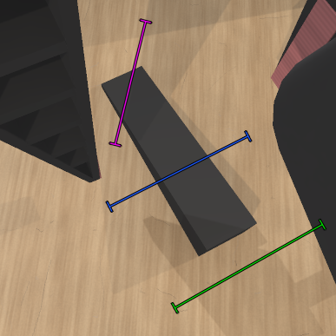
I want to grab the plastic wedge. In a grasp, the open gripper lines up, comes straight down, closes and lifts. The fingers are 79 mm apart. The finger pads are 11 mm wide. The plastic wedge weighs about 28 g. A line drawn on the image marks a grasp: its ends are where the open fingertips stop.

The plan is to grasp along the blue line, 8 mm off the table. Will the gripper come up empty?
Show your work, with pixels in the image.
Open fingertips: (109, 206) and (248, 136)
Way in: clear.
The fingers overlap it by 7 mm from their tips.
Width at the pads: 24 mm
Once gripped, the pads press on it head-on.
Weight: about 28 g
Center of mass: (181, 170), 1 mm horizontally from the middle of where it's gripped
The pads can hold that.
Answer: No.
